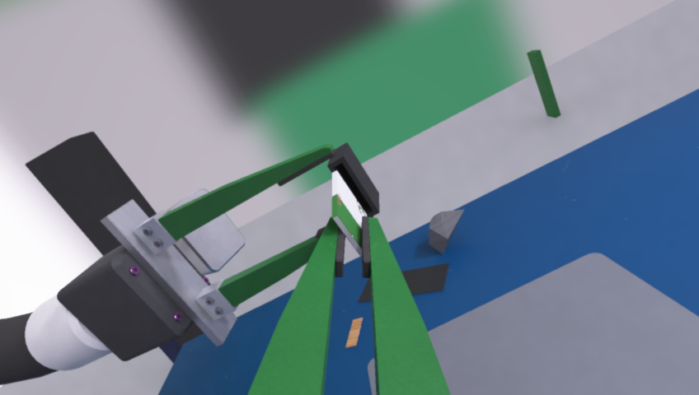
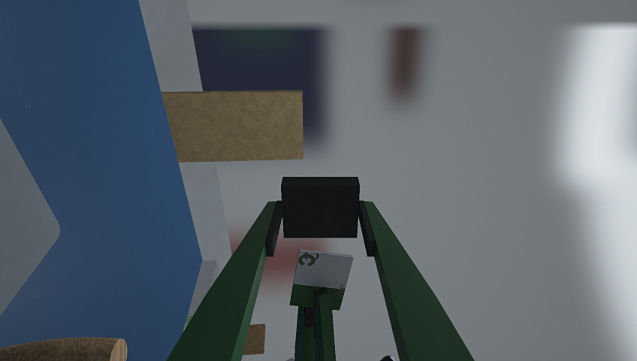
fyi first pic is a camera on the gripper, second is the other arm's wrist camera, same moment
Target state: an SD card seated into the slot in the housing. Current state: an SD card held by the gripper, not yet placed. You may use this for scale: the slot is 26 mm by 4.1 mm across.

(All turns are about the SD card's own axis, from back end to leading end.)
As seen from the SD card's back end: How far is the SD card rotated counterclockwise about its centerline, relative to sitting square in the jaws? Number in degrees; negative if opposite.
30.8
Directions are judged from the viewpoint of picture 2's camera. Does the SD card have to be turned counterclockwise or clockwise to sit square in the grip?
counterclockwise
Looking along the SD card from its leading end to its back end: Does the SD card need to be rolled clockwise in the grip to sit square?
no
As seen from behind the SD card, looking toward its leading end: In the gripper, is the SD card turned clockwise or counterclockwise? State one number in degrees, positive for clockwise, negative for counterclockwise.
-30.8
